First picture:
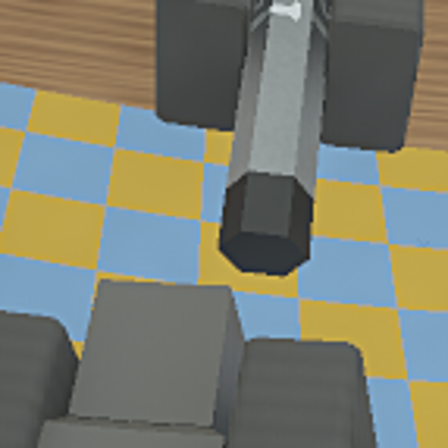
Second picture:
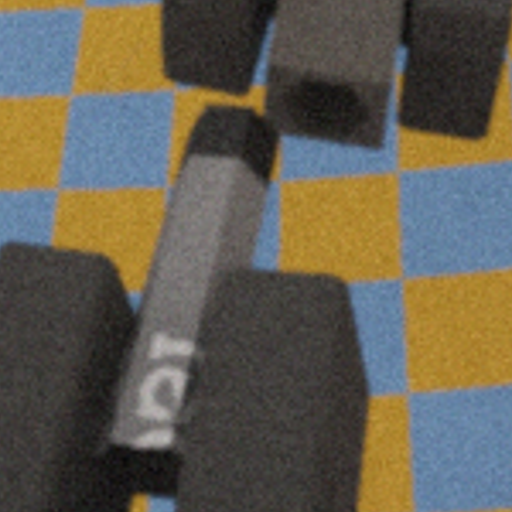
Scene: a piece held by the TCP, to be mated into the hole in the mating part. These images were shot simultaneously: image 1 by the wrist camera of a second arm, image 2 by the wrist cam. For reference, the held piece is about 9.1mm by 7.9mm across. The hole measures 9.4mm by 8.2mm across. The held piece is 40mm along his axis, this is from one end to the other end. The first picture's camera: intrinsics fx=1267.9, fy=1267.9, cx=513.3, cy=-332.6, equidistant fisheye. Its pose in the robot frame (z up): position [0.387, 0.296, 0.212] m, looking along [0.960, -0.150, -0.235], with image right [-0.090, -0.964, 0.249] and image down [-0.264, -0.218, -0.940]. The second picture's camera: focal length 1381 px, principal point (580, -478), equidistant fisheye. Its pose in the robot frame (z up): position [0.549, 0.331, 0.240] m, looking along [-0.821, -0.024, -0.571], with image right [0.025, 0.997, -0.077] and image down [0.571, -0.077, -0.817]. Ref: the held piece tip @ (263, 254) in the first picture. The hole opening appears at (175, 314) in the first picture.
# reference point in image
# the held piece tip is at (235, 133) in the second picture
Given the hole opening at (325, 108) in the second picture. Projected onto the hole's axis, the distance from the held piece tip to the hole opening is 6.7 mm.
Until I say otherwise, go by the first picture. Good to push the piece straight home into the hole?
Not yet. Swing the piece's back end 6 degrees away from the viewer, pivoting on its tip. Twist it 10 degrees clockwise, as seen from its back end. Move the piece 7 mm to the left and 4 mm away from the viewer. Then push it straight in.
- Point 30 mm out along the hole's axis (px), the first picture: (216, 100)
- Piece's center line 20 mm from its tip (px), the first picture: (281, 100)
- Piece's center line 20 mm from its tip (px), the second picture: (195, 287)
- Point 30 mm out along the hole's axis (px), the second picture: (283, 356)
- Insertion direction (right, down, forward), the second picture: [-0.01, -0.41, 0.91]
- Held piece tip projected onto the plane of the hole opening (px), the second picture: (246, 84)
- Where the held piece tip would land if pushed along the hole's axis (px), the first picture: (256, 308)
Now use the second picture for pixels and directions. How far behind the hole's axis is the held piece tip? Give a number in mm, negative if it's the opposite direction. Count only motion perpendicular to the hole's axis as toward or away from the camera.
-1
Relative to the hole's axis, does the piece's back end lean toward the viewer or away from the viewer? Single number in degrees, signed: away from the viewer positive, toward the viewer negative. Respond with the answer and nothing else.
-6
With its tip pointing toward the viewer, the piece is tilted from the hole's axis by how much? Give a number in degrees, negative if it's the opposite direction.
-6
